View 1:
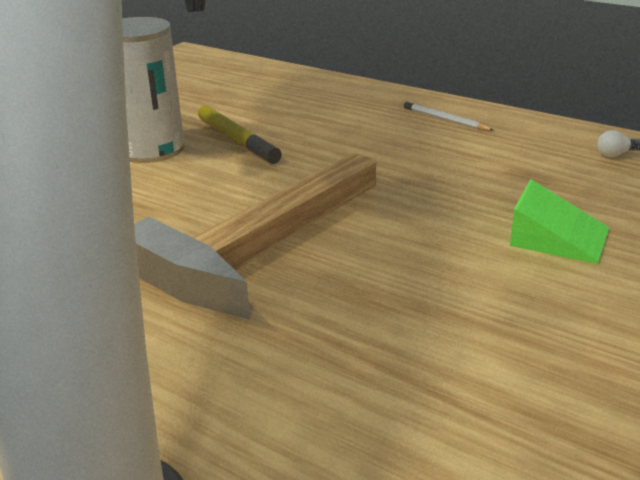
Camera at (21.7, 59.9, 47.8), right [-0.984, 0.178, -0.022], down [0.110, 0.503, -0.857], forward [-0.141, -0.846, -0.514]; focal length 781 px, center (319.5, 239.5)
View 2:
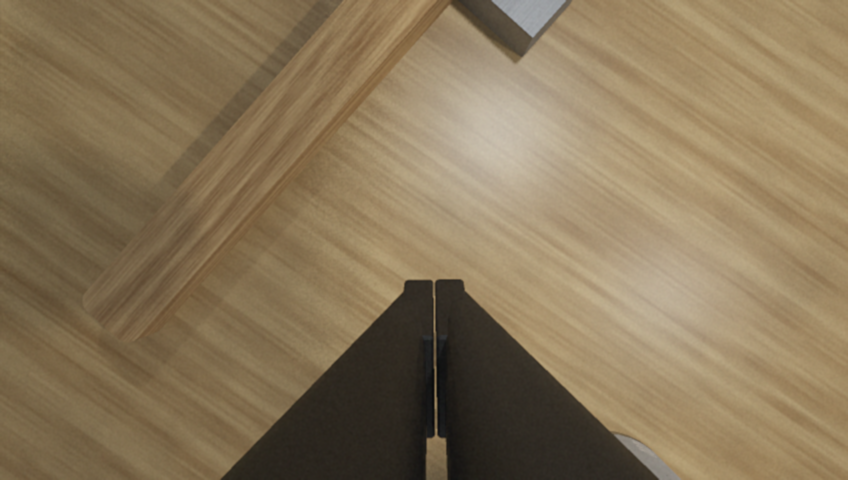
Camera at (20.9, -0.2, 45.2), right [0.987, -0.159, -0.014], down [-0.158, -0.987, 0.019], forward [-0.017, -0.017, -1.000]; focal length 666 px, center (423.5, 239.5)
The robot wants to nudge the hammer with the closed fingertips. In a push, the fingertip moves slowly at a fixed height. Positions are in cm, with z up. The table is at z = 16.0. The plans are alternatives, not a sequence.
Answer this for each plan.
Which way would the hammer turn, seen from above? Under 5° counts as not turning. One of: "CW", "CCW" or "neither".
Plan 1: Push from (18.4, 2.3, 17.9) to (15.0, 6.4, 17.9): CW
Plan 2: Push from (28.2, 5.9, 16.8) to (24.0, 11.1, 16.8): CCW
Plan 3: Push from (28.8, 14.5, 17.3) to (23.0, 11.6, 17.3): CCW
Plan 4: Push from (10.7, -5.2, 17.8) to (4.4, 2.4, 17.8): CW
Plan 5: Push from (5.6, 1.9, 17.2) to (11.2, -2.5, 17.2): CCW
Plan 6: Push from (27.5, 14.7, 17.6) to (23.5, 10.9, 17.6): neither
